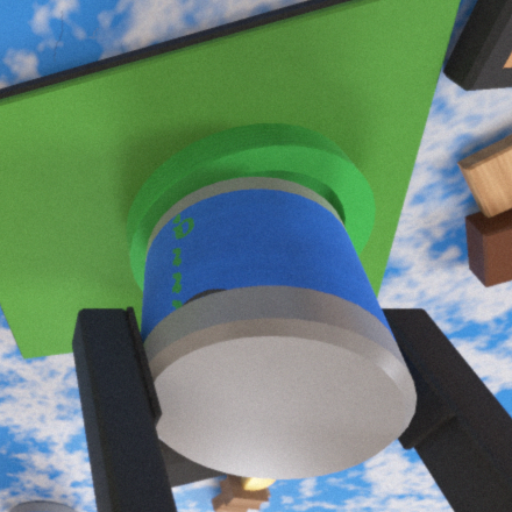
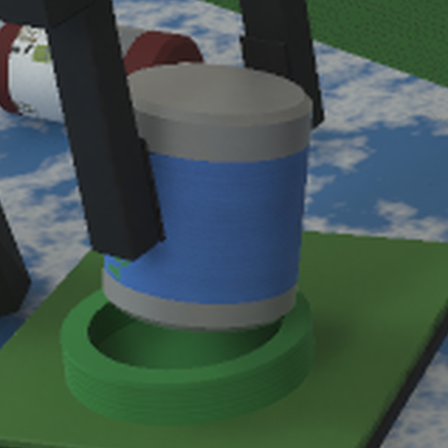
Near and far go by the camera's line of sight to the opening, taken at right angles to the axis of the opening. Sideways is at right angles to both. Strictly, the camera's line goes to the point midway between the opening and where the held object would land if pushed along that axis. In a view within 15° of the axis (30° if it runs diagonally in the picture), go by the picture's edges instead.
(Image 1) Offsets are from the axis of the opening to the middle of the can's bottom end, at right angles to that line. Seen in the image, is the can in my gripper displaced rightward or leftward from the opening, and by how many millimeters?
Leftward, 1.9 mm
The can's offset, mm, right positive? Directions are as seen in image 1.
-1.9 mm
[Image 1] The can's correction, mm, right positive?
1.9 mm
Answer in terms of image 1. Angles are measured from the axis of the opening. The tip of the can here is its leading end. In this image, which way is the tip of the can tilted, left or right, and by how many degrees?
Right, 7.0 degrees
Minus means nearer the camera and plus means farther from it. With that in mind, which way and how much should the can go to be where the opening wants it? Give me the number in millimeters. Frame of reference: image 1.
+3.2 mm
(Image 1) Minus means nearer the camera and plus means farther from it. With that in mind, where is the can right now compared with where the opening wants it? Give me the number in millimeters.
-3.2 mm
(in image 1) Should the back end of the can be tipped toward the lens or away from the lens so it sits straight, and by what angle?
Away from the lens, 8.6°
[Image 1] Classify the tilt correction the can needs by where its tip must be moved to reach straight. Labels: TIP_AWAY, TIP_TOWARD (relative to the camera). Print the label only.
TIP_TOWARD
